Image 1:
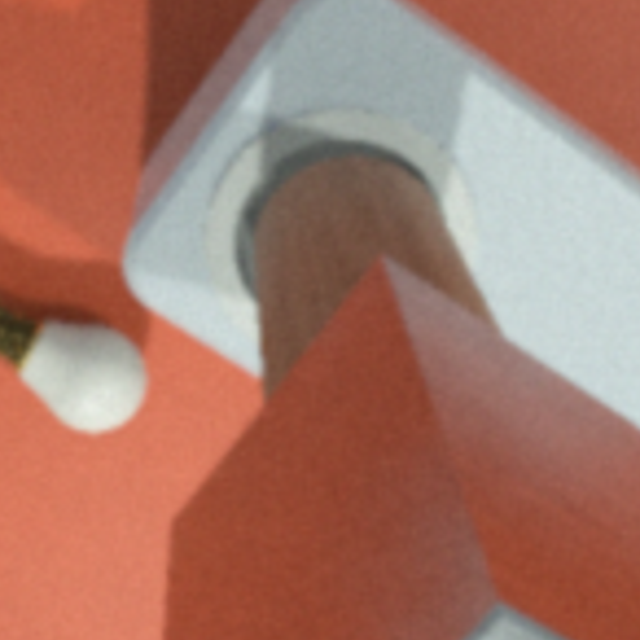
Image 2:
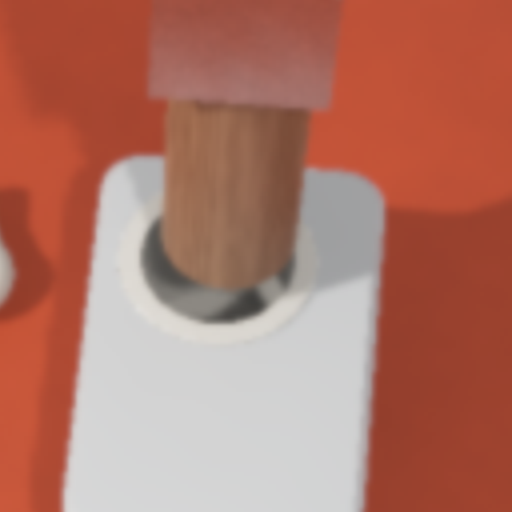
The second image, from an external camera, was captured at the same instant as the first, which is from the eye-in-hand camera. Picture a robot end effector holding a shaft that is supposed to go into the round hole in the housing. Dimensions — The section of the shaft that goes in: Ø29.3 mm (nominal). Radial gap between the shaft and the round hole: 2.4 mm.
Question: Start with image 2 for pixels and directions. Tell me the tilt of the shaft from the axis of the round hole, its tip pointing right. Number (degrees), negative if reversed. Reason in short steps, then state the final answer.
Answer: Tip at [229, 231]
50 mm back along its center line: [240, 97]
If it were straight, that would be at [240, 96]
The difference has a component of 0.2 px left
At about 4.96 px/mm, that's 0.2 / 4.96 = 0.0 mm
Its rear end leans asin(0.0 / 50) = 0° that way
Final answer: 0

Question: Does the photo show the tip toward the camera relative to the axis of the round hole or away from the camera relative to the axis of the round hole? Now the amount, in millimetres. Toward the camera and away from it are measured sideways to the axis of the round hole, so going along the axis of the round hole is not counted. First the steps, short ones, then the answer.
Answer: Image 2: tip at [229, 231], round hole at [217, 258]
Image 1: tip at [350, 250], round hole at [341, 244]
Let g be the gap along the axis, d the offset away from image 2's camera, and s the offset to the right in image 2
s ≈ 2.1 mm
In image 2 it looks 5.9 mm out along the axis: 0.54 g + 0.84 d = 5.9
In image 1 it looks 1.3 mm out along the axis: 0.33 g - 0.72 d - 0.62 s = 1.3
Solving: g = 9.7 mm, d = 0.8 mm
Final answer: Away, 0.8 mm

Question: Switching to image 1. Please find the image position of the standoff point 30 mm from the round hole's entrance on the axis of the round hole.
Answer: [359, 313]

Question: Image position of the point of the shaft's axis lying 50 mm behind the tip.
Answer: [389, 389]

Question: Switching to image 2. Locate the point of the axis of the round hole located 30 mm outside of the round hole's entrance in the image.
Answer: [223, 181]

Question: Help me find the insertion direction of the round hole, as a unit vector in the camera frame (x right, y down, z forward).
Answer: [0.07, 0.46, 0.88]

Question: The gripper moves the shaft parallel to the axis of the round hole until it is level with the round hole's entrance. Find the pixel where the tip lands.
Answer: [227, 255]

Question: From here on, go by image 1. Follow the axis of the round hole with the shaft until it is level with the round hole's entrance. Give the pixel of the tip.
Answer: [345, 230]
